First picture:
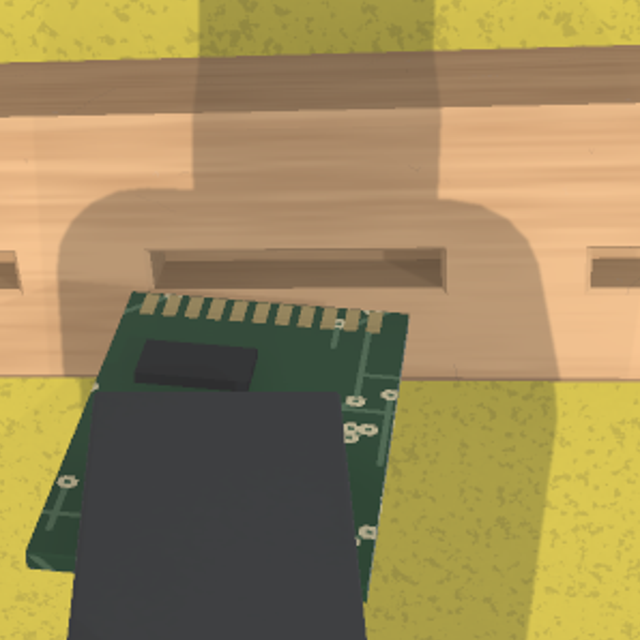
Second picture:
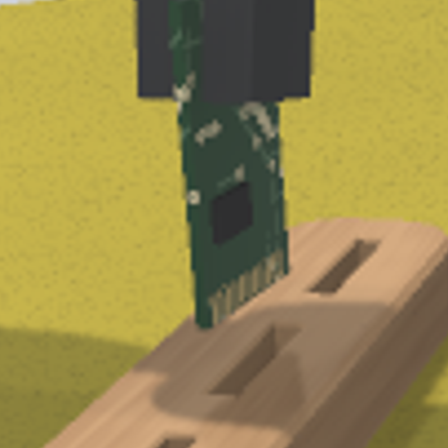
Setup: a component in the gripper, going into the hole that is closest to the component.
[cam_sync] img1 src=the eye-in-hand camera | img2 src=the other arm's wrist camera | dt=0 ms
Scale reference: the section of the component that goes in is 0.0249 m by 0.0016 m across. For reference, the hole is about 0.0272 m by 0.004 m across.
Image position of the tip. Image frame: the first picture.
(269, 309)
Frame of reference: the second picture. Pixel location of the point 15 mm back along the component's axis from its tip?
(236, 185)
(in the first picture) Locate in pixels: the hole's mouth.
(293, 272)
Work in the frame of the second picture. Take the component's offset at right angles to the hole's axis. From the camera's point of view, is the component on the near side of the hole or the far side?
The near side.
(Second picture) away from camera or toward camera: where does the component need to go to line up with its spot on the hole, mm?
away from camera, 0.8 mm
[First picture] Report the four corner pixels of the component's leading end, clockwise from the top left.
(132, 290), (409, 312), (408, 328), (133, 305)
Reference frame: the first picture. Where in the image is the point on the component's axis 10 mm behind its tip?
(253, 366)
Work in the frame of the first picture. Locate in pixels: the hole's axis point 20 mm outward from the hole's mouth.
(261, 387)
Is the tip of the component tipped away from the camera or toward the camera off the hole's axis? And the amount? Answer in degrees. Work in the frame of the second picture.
1° toward
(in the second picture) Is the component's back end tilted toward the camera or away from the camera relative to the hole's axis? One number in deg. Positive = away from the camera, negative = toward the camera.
+1
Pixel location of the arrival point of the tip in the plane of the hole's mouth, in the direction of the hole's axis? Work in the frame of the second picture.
(249, 359)
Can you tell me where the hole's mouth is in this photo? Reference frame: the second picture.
(256, 356)
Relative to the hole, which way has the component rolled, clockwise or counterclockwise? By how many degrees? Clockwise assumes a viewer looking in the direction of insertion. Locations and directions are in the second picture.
6° clockwise
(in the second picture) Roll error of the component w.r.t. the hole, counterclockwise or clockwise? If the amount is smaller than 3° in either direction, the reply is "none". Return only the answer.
Clockwise
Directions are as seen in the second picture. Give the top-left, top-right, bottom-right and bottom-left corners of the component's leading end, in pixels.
(196, 330), (279, 272), (290, 273), (208, 331)
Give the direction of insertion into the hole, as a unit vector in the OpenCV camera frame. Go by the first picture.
[0.17, -0.60, 0.78]
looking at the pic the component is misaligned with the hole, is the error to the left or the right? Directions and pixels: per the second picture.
to the left
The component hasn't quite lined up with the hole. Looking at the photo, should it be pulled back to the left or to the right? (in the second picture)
It should be pulled back to the right.
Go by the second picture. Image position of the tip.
(245, 300)
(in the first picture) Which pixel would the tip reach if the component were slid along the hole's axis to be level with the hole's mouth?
(282, 266)
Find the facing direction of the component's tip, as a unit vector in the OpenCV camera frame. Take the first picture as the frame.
[0.16, -0.59, 0.79]
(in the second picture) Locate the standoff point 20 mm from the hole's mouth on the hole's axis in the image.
(246, 206)
